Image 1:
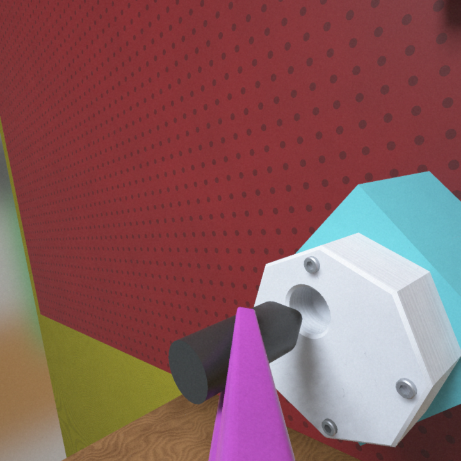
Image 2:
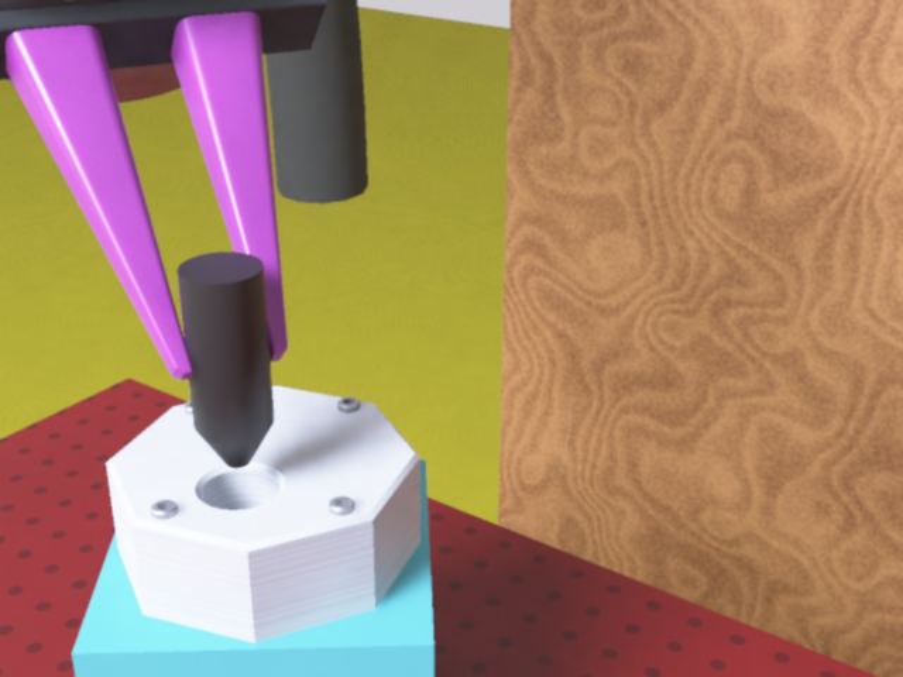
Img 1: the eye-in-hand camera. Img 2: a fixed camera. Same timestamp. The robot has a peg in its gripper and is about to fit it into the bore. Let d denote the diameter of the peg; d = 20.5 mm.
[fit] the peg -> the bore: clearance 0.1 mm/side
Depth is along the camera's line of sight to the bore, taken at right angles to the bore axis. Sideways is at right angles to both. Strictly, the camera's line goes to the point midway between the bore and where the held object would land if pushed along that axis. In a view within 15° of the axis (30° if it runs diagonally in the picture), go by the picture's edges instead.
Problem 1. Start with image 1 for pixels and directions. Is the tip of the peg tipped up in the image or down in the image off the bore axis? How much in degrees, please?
0 degrees
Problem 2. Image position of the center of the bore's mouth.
(306, 311)
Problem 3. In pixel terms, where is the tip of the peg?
(296, 316)
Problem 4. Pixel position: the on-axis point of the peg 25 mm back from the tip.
(253, 338)
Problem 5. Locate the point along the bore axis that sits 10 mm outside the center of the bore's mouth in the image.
(291, 319)
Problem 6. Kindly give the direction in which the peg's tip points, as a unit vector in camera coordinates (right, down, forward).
[0.74, -0.17, 0.65]
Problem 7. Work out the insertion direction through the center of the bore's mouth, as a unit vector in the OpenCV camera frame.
[0.74, -0.18, 0.65]
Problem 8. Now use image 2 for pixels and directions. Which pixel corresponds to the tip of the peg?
(238, 462)
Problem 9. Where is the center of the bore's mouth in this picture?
(240, 485)
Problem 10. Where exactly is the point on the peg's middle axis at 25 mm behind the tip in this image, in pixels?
(230, 376)
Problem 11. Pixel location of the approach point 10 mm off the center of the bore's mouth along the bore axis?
(237, 452)
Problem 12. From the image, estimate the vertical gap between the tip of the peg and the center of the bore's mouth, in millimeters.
7.1
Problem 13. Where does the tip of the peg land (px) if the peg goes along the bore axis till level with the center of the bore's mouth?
(240, 485)
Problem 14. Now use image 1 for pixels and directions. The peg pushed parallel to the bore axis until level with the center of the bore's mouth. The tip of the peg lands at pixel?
(306, 311)
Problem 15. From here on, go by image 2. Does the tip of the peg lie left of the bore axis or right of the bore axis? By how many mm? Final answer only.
0.0 mm
